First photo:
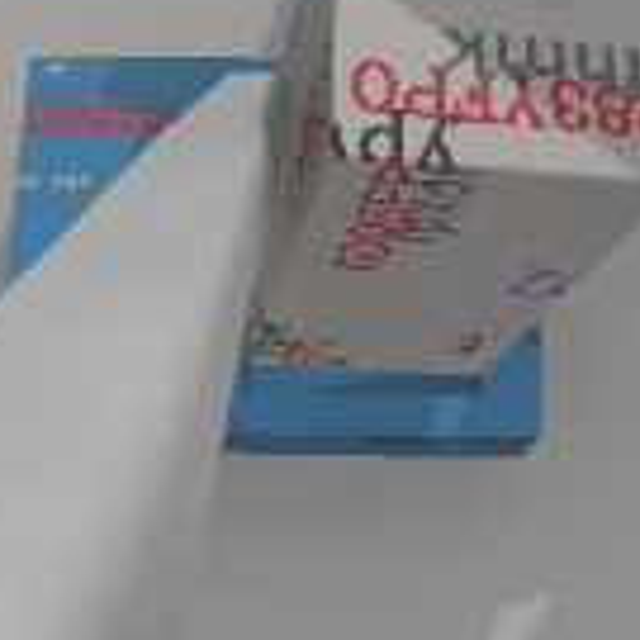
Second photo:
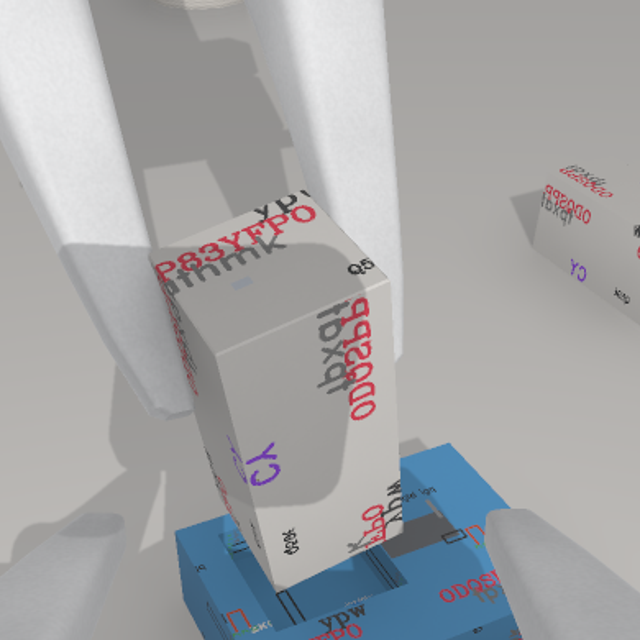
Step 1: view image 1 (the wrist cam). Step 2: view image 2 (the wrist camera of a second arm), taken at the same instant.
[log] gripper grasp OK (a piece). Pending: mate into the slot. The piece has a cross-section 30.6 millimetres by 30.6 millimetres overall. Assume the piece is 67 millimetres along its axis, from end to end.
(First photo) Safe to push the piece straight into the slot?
Not yet. Swing the piece's top 10° left and 4° toward the bottom of the picture, pivoting on its leading end. Then guide it straight in.
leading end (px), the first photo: (365, 259)
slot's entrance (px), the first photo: (362, 279)
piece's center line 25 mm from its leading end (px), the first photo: (405, 189)
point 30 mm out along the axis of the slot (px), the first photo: (363, 218)
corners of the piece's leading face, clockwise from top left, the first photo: (256, 145), (473, 163), (479, 376), (247, 363)
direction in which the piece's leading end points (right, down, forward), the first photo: [-0.22, 0.40, 0.89]
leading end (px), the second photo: (308, 515)
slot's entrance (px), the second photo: (310, 558)
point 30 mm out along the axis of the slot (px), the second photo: (312, 459)
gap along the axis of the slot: 13.4 mm
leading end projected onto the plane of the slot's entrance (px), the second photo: (307, 557)
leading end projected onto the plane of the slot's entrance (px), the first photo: (365, 284)
